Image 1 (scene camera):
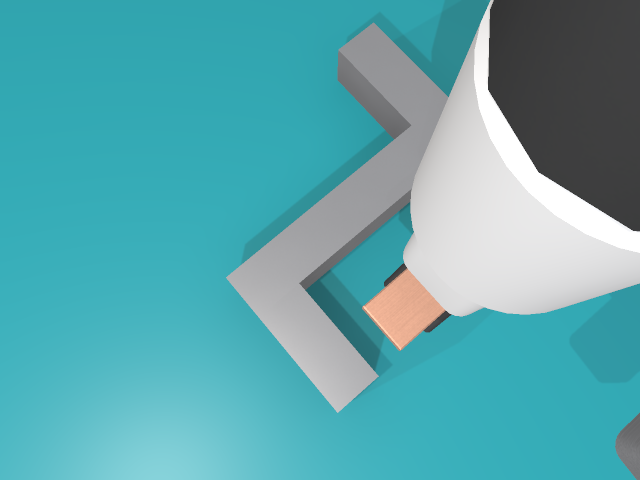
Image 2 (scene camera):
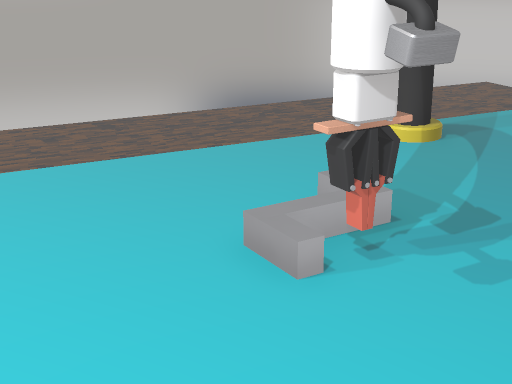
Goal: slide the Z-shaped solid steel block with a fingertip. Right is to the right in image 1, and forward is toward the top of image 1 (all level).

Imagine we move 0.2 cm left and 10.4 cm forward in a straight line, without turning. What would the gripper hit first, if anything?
The Z-shaped solid steel block
